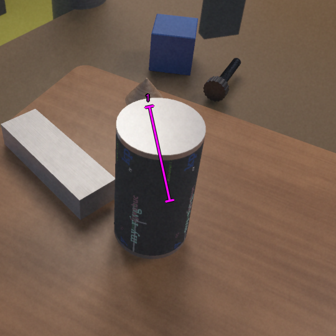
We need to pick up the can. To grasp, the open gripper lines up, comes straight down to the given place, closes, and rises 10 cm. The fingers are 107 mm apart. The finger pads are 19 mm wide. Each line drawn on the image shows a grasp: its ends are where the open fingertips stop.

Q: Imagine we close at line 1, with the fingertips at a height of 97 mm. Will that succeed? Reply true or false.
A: true
